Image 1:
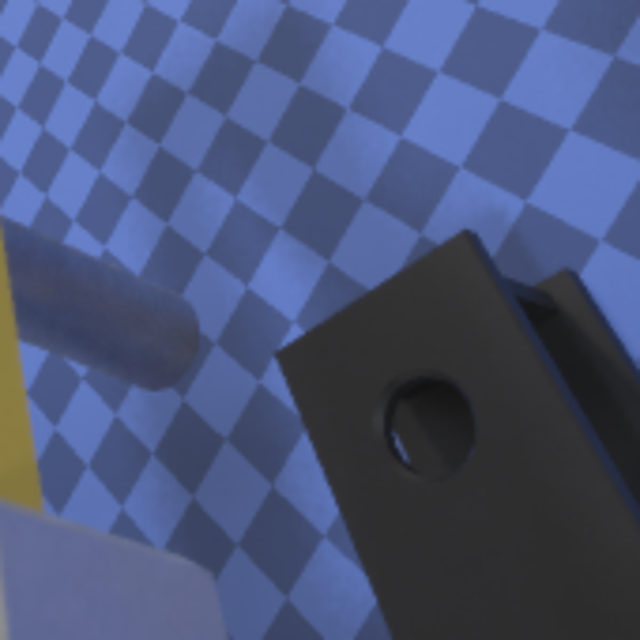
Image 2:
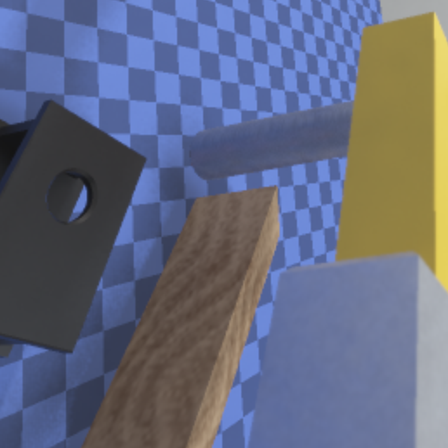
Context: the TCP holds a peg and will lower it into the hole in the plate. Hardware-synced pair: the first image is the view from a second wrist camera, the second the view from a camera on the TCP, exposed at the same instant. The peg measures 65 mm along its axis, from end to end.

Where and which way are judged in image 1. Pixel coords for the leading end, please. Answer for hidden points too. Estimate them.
[162, 342]

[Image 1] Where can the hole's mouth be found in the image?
[423, 424]

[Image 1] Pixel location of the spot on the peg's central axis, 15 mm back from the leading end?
[69, 302]

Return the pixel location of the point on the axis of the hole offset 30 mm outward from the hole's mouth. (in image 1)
[258, 377]

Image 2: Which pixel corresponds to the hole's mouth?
[73, 196]

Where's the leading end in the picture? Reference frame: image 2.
[204, 155]

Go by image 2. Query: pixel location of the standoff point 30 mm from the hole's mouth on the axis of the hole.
[167, 179]

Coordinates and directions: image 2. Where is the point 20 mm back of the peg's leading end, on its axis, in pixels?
[282, 140]

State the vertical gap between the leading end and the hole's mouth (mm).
42 mm

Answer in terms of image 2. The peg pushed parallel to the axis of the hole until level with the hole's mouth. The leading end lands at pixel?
[71, 180]

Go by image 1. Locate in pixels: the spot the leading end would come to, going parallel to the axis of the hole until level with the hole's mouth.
[397, 409]

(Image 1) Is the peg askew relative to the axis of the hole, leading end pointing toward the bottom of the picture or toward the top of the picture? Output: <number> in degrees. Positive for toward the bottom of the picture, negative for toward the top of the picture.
5

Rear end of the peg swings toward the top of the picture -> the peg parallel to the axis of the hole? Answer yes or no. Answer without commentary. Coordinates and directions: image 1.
No

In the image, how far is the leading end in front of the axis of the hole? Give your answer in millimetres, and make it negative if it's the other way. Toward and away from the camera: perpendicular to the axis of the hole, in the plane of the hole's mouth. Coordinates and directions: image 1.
-4

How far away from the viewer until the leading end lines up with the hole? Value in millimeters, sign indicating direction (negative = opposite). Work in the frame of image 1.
-4

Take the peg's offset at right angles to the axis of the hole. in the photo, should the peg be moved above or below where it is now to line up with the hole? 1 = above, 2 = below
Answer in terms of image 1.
2

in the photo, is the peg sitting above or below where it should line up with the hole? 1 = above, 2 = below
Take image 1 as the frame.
1

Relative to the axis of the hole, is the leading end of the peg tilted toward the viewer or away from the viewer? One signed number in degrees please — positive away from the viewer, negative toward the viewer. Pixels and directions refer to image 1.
1
